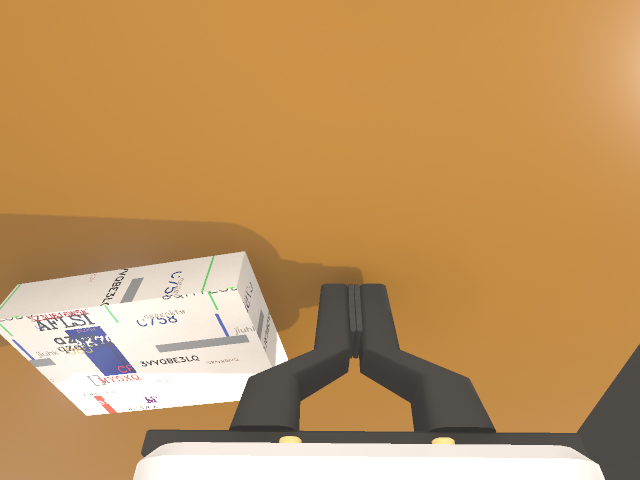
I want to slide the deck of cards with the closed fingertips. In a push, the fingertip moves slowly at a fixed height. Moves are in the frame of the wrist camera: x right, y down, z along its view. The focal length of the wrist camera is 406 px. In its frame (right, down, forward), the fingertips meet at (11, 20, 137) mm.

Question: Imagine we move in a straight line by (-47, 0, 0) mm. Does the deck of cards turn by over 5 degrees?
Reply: Yes.

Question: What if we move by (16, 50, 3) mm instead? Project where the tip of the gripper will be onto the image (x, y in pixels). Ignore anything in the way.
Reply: (396, 444)

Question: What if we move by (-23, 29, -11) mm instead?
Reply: (281, 398)

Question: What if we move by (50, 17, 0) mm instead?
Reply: (501, 350)
